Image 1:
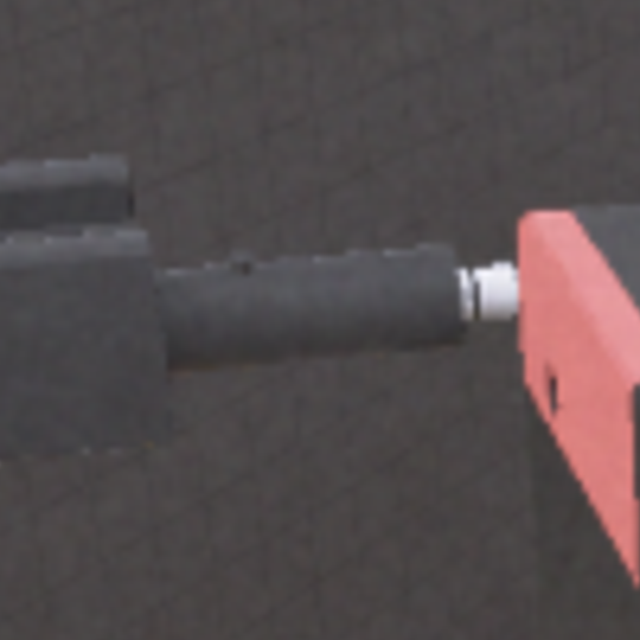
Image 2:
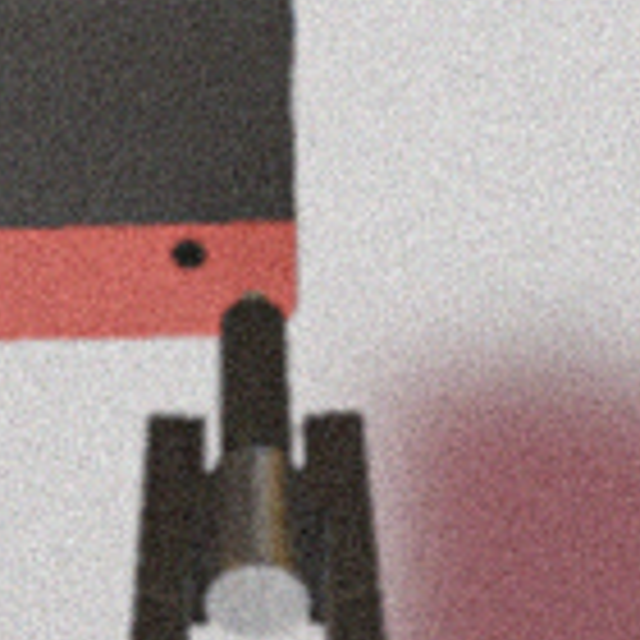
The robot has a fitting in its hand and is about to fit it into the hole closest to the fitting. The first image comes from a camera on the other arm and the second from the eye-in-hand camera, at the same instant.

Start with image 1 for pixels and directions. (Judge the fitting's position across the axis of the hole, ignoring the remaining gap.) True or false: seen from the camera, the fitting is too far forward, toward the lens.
False

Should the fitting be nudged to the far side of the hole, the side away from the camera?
No

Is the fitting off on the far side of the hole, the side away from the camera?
Yes

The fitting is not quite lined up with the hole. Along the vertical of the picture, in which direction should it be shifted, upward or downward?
Downward

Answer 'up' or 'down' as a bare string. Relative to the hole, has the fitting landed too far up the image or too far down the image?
up

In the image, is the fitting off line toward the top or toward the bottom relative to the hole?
Toward the top
